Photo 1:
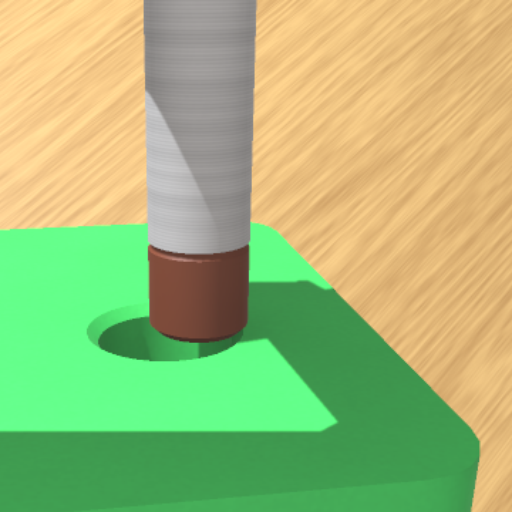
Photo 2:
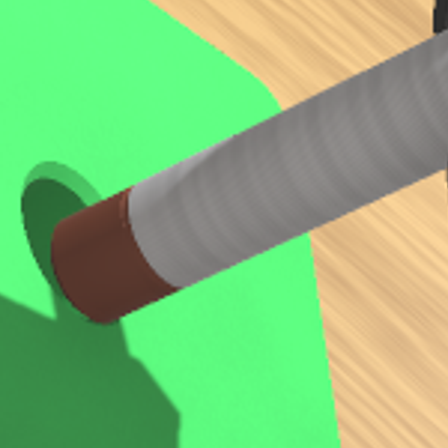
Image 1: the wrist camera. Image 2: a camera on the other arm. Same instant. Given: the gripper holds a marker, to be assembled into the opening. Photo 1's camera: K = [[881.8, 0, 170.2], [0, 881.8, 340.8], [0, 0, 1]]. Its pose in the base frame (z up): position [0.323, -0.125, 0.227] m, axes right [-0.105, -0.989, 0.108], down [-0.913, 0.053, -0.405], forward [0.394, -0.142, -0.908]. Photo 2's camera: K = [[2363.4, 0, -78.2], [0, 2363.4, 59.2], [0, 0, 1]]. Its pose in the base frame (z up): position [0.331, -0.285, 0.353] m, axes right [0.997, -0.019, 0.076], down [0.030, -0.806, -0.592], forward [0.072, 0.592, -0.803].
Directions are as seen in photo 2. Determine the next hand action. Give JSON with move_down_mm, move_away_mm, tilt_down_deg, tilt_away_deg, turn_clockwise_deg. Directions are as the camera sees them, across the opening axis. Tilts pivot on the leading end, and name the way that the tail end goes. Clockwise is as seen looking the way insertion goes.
{"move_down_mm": -3.3, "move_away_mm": 2.9, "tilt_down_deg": 0, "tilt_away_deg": -1, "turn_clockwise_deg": 0}
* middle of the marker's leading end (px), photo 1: [198, 326]
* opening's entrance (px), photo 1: [165, 329]
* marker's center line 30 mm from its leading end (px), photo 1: [199, 91]
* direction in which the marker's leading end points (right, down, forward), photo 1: [0.01, 0.92, 0.39]
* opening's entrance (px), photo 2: [78, 242]
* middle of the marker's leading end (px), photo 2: [80, 273]
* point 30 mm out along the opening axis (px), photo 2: [292, 139]
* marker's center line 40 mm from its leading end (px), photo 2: [376, 133]
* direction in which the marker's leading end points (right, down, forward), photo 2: [-0.74, 0.42, 0.52]
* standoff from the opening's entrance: 0 mm
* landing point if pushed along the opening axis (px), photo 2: [79, 274]
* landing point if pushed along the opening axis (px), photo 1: [198, 328]
